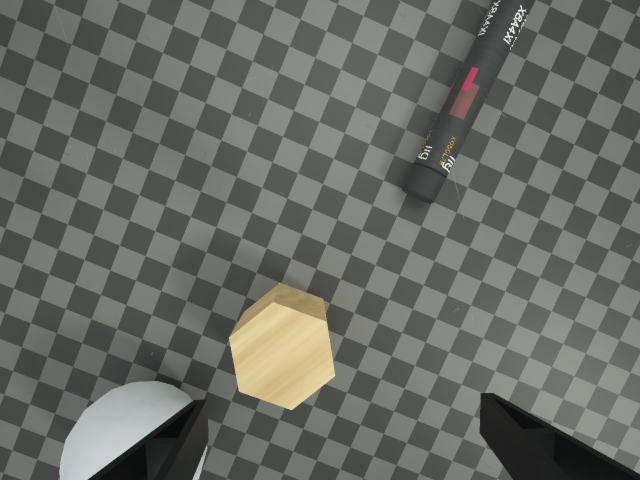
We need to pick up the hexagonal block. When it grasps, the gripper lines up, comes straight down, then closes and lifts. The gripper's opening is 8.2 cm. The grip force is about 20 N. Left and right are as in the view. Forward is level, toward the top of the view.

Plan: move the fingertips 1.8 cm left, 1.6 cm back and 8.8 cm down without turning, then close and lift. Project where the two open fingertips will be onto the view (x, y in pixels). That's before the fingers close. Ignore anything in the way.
[215, 357] and [372, 354]

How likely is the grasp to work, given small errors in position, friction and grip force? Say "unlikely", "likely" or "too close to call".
likely
